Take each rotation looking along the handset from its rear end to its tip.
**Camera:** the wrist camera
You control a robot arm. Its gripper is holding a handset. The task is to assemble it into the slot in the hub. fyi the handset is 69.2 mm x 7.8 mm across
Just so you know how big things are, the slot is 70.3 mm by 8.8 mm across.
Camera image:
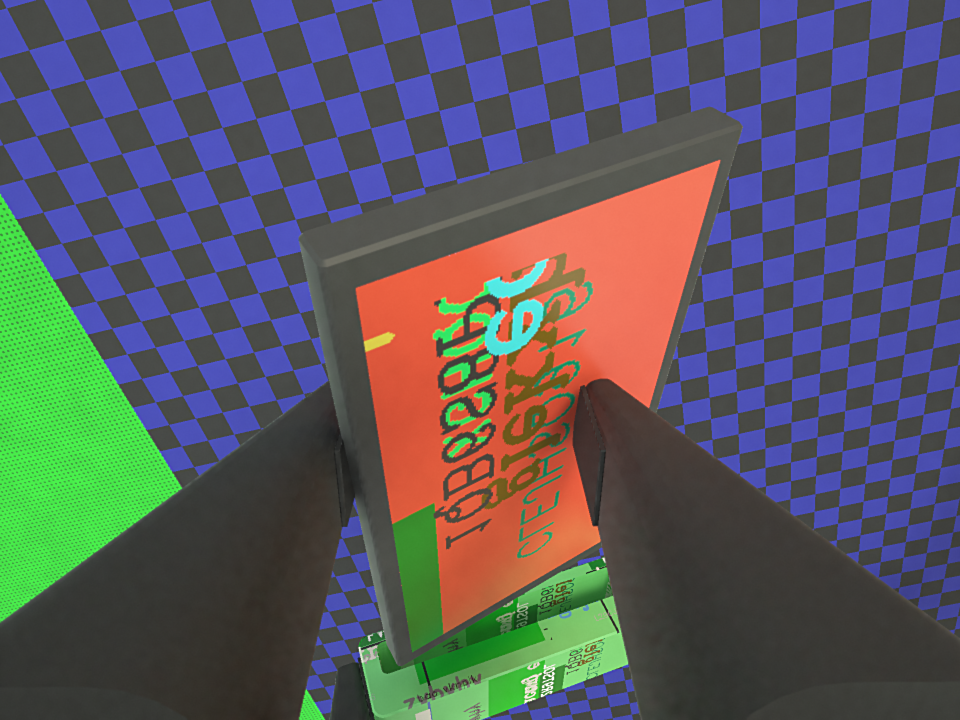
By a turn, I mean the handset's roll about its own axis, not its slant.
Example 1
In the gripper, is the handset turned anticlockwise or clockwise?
anticlockwise
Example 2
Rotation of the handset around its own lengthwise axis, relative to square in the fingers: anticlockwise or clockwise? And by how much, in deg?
31° anticlockwise
